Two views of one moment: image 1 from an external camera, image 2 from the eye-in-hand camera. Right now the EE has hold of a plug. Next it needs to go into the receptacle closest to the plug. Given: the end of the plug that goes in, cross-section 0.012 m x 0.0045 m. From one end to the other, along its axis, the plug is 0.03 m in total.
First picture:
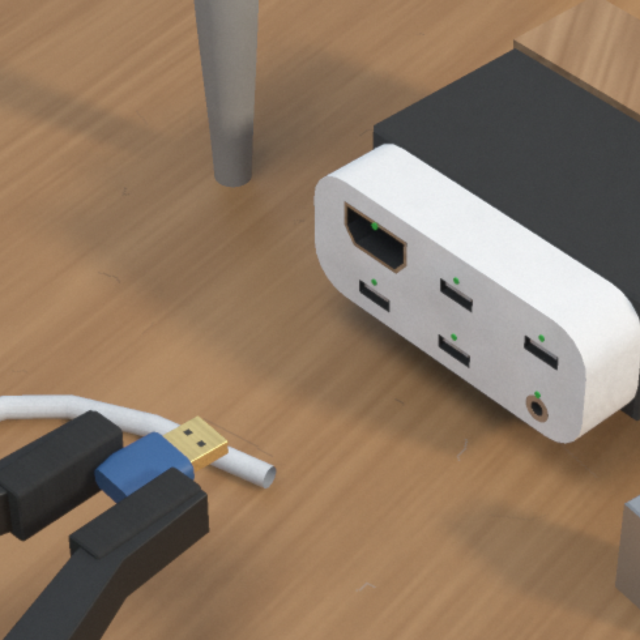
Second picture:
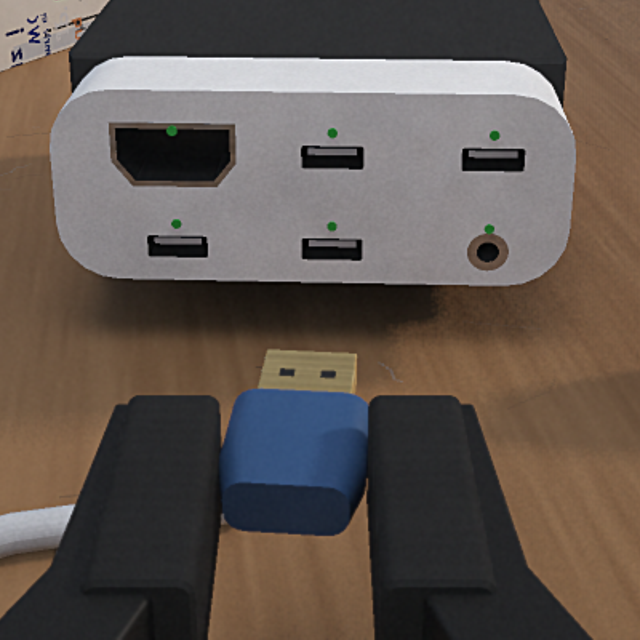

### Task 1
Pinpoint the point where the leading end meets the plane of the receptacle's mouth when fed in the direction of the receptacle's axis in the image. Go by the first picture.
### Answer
[456, 284]
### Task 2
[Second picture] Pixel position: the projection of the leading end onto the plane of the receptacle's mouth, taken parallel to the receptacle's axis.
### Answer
[331, 140]
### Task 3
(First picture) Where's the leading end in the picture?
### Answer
[213, 434]
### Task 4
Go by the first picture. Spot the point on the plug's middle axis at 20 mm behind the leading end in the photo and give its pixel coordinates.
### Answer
[147, 471]
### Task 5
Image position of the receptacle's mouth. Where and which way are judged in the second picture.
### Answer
[332, 157]
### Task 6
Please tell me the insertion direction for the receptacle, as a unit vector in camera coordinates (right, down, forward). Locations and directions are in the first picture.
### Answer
[0.68, -0.46, 0.58]
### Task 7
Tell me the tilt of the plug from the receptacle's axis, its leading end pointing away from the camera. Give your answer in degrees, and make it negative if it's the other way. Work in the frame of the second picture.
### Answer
-0.4
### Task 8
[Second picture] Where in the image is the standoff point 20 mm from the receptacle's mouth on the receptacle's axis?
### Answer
[329, 197]
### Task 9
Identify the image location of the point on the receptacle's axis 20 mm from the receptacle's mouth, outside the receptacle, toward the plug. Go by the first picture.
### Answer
[402, 328]
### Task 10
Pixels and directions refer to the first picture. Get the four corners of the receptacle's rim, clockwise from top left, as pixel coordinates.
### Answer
[440, 277], [472, 299], [472, 313], [439, 291]
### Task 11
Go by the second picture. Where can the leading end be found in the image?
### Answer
[312, 365]
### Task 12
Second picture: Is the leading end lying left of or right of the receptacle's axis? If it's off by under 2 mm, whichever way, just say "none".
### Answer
none
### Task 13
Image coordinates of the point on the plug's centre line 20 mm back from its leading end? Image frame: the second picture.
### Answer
[295, 454]
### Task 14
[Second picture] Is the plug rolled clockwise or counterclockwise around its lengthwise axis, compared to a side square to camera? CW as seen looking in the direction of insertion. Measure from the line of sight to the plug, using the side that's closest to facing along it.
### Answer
counterclockwise
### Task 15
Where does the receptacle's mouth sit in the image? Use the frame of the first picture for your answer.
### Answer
[456, 295]
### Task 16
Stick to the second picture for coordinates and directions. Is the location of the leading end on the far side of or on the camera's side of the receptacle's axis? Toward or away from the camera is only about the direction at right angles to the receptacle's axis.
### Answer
camera's side
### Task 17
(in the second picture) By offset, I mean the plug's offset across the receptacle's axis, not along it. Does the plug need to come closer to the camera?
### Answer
No.
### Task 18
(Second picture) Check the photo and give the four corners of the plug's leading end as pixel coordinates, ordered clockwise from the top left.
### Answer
[266, 348], [357, 352], [356, 382], [267, 377]
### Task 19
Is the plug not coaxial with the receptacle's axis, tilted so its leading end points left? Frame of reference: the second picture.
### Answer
no
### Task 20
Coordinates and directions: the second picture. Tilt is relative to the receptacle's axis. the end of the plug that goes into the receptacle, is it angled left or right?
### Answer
right
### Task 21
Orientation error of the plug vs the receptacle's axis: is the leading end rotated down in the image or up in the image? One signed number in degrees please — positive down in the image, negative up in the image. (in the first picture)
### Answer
2.1
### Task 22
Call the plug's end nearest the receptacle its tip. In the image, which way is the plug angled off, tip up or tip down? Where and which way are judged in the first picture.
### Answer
Tip down
